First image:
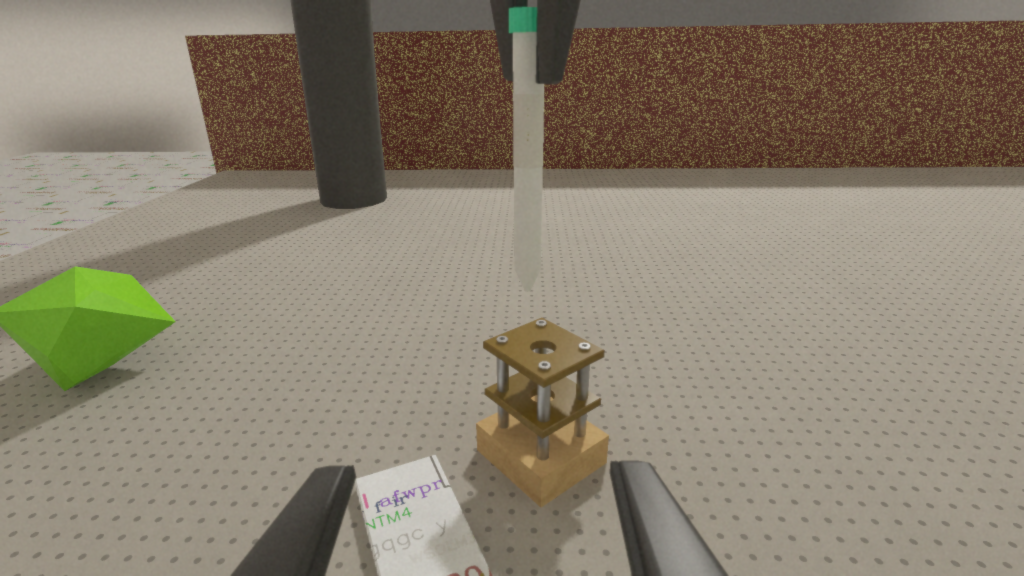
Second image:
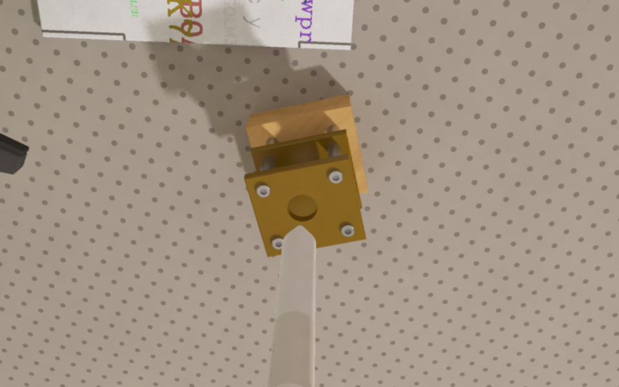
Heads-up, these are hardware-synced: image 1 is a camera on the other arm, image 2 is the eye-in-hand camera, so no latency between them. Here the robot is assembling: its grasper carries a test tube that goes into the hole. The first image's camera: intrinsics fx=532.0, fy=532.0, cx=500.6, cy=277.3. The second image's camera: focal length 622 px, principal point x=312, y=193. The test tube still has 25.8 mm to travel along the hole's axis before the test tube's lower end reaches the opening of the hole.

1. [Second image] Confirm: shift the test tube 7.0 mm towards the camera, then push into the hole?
No. That move goes the wrong way. Move the test tube 7.0 mm away from the camera. Then slide it straight in.
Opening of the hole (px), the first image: x=543, y=347
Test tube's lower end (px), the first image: x=527, y=290
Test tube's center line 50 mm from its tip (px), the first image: x=528, y=151
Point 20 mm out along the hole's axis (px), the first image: x=544, y=300
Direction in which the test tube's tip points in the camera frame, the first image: [0.01, 0.92, 0.40]
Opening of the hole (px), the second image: x=302, y=208
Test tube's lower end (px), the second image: x=300, y=228
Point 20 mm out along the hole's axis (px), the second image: x=300, y=238
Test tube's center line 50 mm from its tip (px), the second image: x=293, y=340
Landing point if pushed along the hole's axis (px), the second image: x=302, y=189
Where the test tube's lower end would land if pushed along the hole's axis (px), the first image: x=527, y=351
